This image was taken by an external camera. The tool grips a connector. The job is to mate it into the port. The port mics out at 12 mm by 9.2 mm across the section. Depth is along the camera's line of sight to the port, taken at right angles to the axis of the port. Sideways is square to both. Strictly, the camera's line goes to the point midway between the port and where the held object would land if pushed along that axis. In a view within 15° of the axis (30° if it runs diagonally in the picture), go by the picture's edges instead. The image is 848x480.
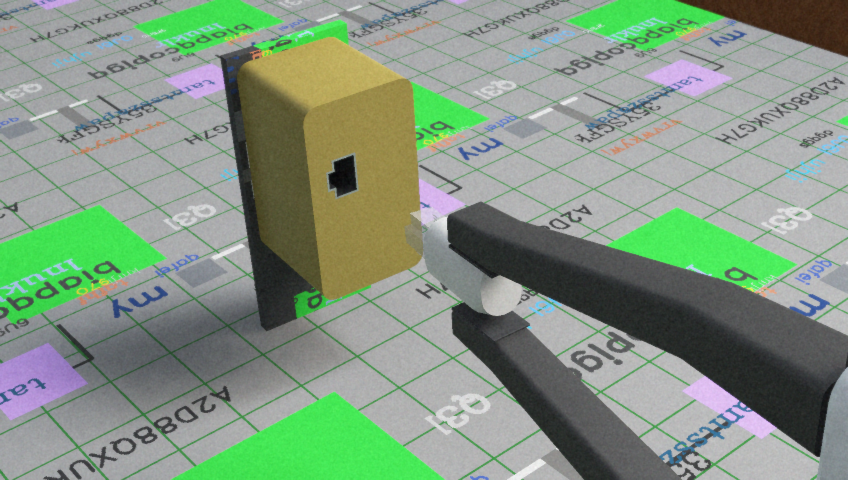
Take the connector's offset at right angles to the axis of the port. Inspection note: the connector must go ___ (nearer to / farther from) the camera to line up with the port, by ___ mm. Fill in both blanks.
Nearer to, 0.7 mm

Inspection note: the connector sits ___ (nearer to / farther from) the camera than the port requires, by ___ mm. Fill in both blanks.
Farther from, 0.7 mm

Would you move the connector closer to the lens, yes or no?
Yes

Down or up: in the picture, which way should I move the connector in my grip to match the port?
down

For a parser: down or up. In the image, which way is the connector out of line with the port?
up

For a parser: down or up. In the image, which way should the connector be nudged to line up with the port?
down

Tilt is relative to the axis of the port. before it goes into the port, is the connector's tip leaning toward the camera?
no
